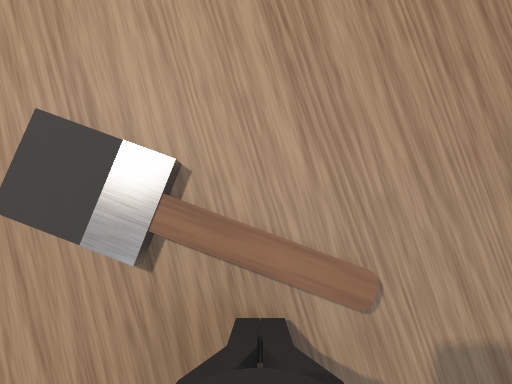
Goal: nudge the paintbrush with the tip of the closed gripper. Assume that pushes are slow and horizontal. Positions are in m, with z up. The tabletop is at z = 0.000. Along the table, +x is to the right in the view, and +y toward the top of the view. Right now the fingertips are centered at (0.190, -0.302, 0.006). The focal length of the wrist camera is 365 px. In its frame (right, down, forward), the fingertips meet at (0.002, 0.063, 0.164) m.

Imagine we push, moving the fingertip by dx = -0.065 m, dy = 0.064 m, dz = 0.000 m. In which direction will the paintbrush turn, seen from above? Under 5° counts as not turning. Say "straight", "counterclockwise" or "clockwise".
straight

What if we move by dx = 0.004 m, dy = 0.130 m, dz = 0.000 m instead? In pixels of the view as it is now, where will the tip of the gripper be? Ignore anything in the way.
(269, 55)
